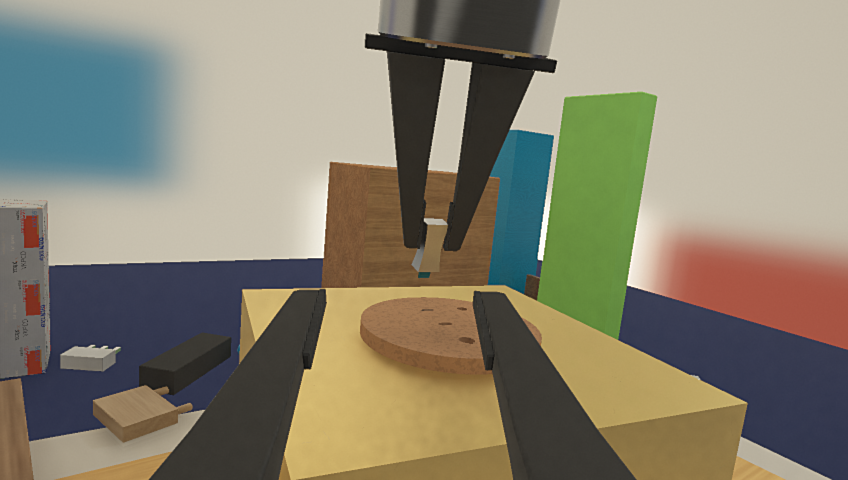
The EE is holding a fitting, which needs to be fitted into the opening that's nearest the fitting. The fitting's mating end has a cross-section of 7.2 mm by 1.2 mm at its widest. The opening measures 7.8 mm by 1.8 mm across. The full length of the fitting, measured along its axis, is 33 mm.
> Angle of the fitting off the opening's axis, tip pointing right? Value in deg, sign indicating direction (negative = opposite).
-6
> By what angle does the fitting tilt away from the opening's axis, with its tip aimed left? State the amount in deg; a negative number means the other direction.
6
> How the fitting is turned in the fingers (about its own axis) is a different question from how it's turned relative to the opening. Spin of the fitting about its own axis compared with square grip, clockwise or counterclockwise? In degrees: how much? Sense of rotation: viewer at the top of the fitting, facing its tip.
Hard to tell from this view: somewhere between 4 degrees counterclockwise and 41 degrees counterclockwise. A closer look or another angle would help.
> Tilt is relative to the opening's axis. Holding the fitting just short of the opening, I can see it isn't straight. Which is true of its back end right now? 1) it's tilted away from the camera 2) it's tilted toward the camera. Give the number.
2
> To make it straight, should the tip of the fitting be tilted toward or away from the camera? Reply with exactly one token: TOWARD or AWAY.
TOWARD
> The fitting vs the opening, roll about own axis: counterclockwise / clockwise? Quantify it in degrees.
Unclear from this view: probably between 23 degrees clockwise and 13 degrees counterclockwise. I'd look again from closer, or from another side.
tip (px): [423, 277]
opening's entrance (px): [427, 310]
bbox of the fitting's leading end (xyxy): [417, 277, 429, 278]
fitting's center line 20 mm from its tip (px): [430, 244]
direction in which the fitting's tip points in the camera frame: [-0.19, 0.93, 0.33]
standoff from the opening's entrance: 18.6 mm
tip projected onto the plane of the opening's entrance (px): [420, 309]
